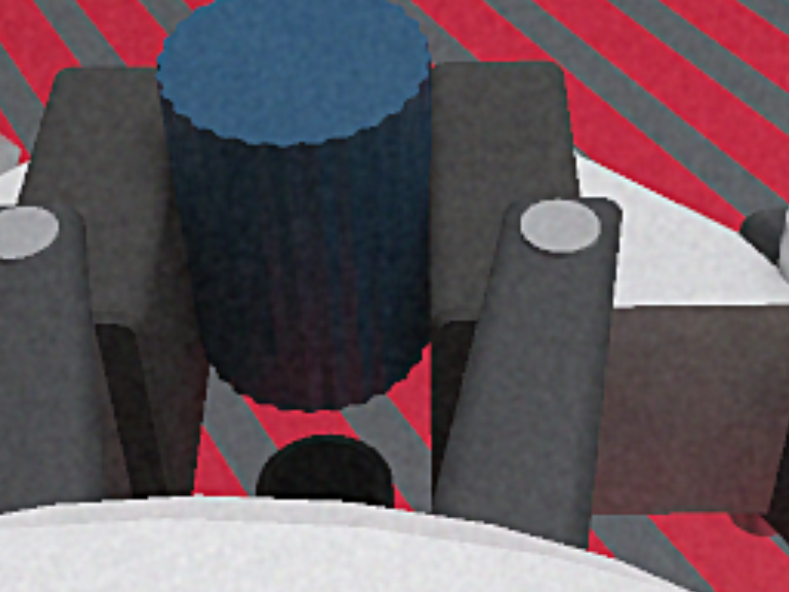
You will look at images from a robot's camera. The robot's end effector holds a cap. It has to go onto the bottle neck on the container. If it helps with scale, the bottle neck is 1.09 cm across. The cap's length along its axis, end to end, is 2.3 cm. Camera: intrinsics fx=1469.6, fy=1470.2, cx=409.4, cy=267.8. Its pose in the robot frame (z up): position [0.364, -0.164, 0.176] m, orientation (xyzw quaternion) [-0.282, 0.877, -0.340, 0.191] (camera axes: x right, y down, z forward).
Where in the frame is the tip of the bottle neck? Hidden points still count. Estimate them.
[324, 484]
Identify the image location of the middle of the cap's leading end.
[316, 324]
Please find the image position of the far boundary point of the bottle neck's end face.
[320, 432]
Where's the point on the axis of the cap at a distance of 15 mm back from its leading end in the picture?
[302, 161]
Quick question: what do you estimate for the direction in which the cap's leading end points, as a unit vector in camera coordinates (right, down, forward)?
[0.01, 0.71, 0.70]
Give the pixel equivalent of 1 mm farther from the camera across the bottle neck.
10.0
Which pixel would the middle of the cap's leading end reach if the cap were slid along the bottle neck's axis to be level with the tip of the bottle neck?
[330, 486]
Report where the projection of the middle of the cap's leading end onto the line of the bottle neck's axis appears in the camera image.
[310, 322]
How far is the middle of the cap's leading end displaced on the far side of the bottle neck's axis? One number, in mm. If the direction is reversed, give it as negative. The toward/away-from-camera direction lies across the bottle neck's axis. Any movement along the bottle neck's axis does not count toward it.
-0.2
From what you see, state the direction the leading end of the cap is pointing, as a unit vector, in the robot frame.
[0.10, 0.08, -0.99]
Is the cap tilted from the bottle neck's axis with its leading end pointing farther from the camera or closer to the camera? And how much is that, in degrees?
2° farther
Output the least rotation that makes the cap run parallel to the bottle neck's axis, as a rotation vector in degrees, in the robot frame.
[2, 1, 0]
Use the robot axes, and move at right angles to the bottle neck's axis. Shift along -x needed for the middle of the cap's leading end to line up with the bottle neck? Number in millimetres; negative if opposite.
-0.5
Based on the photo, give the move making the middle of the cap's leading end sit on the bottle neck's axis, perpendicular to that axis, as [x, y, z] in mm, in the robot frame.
[0.5, 0.1, 0.0]
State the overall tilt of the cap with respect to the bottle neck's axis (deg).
2
